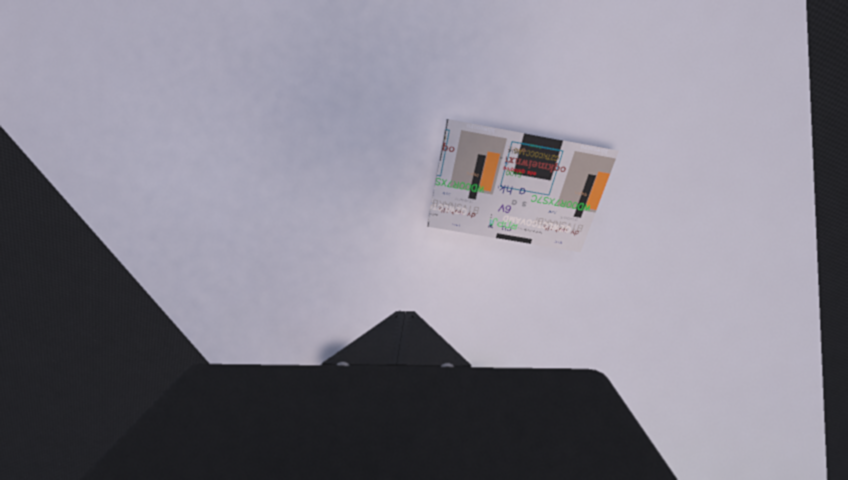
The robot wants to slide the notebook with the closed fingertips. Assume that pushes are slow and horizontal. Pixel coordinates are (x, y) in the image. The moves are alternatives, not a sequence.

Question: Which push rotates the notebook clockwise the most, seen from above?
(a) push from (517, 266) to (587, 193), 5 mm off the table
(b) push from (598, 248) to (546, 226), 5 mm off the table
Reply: (b)

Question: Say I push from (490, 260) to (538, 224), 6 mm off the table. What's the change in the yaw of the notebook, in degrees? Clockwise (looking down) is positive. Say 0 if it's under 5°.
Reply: -17

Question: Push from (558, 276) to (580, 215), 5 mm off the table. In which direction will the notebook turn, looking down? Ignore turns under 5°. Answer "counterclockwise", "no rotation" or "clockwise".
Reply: counterclockwise

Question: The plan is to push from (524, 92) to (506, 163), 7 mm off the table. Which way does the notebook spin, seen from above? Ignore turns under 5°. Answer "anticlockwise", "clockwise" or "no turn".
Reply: anticlockwise

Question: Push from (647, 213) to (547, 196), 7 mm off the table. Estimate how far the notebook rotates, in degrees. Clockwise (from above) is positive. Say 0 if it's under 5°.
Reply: 0

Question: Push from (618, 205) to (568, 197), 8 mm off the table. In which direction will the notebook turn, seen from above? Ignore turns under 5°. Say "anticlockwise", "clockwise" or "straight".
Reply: straight
